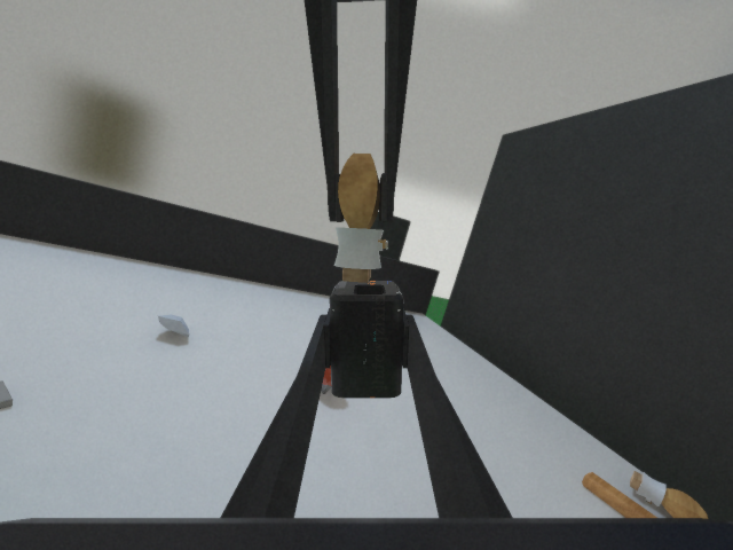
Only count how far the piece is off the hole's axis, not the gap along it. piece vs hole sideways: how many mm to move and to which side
5.8 mm, right
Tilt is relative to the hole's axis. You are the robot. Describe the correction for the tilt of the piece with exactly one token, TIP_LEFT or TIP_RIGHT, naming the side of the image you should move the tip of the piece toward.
TIP_RIGHT
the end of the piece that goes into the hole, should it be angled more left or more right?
right
